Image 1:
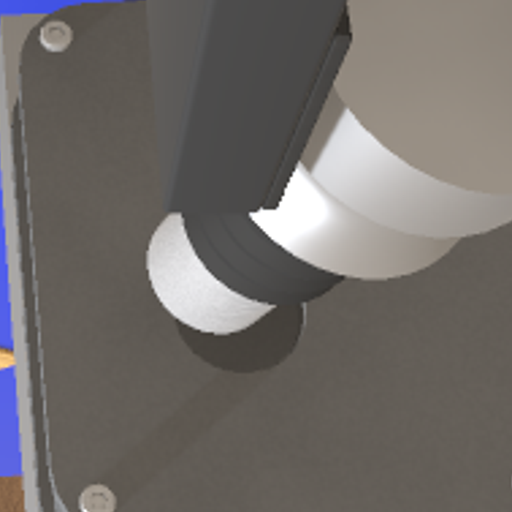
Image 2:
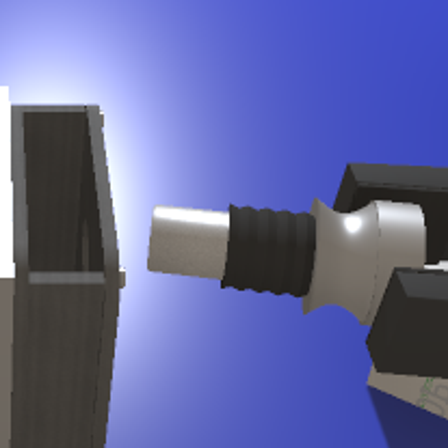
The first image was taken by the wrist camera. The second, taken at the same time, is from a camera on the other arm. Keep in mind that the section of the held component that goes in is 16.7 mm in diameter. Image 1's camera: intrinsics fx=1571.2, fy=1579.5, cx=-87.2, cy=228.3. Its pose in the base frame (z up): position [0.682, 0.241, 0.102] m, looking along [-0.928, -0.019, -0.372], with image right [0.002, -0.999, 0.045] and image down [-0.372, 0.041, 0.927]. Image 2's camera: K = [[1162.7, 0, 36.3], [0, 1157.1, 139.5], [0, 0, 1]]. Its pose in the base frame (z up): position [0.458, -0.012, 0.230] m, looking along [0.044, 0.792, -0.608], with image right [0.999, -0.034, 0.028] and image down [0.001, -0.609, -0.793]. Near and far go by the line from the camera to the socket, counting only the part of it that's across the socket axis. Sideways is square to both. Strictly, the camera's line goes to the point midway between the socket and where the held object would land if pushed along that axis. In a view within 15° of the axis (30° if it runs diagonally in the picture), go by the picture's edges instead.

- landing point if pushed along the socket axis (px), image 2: [96, 237]
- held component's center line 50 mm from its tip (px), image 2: [356, 260]
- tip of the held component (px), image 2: [150, 237]
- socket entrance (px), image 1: [239, 308]
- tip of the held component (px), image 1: [209, 270]

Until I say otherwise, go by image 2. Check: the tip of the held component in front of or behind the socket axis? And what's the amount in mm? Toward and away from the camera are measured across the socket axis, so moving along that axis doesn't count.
behind, 5 mm

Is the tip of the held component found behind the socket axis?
yes
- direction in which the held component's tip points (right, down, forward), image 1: [-0.20, 0.35, 0.91]

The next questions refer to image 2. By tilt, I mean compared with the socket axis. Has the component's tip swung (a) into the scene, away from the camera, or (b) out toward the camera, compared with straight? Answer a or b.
a

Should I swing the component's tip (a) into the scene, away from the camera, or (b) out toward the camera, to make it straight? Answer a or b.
b
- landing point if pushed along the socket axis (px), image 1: [191, 306]
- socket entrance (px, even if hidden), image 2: [98, 253]
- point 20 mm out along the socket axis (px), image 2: [180, 253]
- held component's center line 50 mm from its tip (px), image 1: [402, 97]

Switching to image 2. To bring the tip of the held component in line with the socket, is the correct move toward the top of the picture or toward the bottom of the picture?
down
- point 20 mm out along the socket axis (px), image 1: [271, 254]
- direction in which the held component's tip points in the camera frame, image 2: [-0.99, -0.10, 0.12]

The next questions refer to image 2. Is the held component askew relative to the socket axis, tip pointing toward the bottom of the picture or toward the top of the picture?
up

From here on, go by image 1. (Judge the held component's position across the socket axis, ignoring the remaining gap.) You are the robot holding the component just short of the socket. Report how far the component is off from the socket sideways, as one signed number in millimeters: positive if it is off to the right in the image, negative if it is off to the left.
-6 mm

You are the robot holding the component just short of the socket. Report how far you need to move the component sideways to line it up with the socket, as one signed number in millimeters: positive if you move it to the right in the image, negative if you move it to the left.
+6 mm
